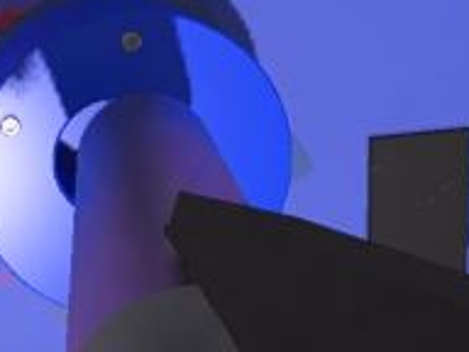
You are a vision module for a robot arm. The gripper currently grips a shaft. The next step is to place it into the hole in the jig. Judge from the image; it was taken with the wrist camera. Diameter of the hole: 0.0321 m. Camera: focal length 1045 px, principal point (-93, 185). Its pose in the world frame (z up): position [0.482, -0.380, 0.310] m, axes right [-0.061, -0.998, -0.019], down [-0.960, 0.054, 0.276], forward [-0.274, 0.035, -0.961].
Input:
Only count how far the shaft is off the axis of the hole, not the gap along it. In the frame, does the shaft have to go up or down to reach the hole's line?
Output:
It has to go down in the frame.
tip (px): (144, 158)
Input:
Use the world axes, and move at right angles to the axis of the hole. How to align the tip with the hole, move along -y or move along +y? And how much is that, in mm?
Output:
1.9 mm +y
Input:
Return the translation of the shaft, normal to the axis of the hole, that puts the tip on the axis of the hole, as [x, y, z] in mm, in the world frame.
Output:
[-7.1, 1.9, 0.0]
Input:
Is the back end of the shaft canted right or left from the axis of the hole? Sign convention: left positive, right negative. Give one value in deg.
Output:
+8.6
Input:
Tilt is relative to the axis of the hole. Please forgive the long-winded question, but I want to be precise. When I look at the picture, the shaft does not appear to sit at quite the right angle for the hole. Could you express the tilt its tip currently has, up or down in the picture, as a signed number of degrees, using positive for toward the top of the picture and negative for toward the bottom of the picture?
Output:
-1.9°
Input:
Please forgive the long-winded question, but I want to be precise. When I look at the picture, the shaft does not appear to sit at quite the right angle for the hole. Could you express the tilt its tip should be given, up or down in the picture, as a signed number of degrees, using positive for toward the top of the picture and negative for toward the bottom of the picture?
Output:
+1.9°
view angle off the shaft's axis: 12.7°
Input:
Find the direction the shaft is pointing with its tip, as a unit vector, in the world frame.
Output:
[-0.04, -0.15, -0.99]
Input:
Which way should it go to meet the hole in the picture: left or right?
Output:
Left
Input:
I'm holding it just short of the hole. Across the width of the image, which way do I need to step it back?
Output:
To the left.
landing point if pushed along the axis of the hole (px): (124, 132)
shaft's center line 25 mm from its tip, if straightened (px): (167, 187)
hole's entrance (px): (117, 159)
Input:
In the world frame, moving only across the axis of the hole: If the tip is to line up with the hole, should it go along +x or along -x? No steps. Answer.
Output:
-x
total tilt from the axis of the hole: 8.8°
